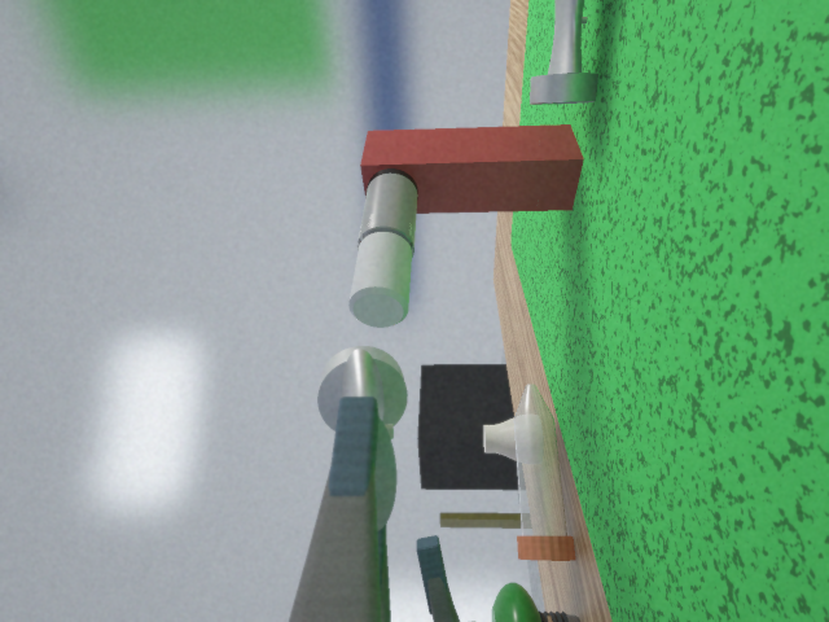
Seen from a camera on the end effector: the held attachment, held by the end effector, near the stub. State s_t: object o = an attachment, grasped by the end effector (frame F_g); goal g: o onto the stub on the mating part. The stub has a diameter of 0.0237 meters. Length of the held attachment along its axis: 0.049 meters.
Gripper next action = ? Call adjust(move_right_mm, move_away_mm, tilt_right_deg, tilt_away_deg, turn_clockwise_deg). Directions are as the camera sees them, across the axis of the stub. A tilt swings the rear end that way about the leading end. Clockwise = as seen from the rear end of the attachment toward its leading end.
adjust(2.5, 2.4, -5, 33, 0)
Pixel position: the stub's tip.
(378, 311)
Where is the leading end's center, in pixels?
(362, 384)
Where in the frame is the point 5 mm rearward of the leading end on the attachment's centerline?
(362, 391)
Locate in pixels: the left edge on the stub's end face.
(353, 308)
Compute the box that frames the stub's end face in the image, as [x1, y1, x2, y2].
[353, 294, 403, 327]
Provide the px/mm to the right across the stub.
2.6
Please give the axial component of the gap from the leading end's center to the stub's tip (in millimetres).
35.8 mm
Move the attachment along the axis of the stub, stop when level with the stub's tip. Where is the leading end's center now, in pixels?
(372, 306)
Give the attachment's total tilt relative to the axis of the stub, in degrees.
33.0 degrees
